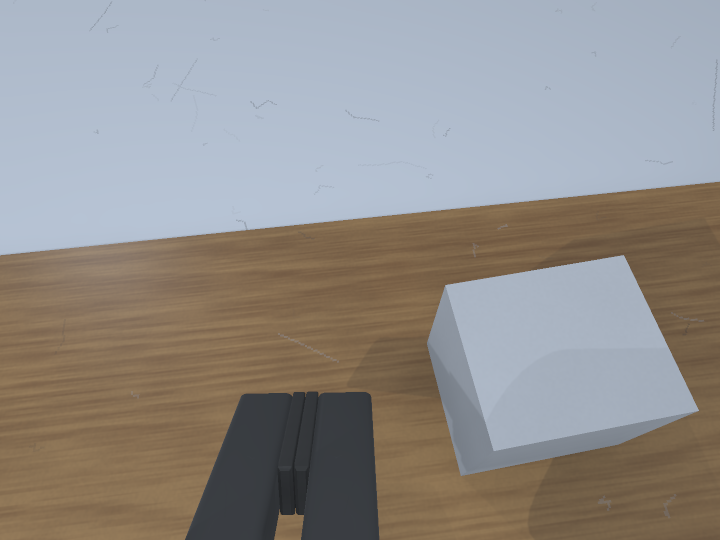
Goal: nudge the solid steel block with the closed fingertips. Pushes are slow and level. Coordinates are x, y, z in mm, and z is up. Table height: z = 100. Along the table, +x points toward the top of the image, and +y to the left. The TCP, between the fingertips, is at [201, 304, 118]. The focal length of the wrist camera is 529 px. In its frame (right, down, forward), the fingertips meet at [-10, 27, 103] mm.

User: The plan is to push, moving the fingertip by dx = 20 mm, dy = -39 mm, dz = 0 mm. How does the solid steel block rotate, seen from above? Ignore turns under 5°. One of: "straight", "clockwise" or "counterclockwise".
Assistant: clockwise

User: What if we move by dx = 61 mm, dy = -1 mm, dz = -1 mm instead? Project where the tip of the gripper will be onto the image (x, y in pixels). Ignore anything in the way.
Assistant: [321, 165]

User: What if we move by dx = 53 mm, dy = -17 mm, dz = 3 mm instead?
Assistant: [389, 182]
